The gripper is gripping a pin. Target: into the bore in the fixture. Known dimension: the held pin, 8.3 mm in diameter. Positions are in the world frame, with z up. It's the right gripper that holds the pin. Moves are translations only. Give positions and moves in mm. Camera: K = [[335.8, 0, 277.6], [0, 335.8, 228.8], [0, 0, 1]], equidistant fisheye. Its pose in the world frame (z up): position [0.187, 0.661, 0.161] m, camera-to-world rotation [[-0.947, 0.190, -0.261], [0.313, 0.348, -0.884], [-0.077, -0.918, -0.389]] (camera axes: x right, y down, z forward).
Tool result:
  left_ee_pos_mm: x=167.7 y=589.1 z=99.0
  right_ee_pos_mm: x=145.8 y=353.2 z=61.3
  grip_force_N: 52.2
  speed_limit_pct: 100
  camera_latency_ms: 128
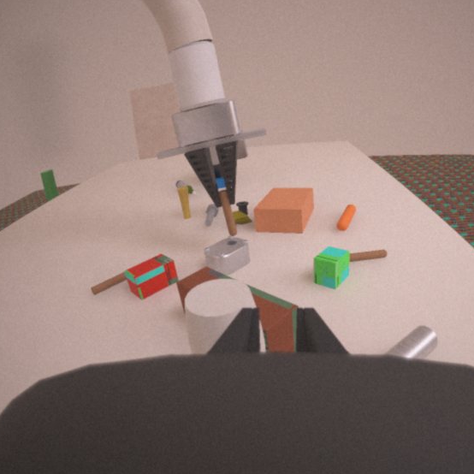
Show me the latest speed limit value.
100%
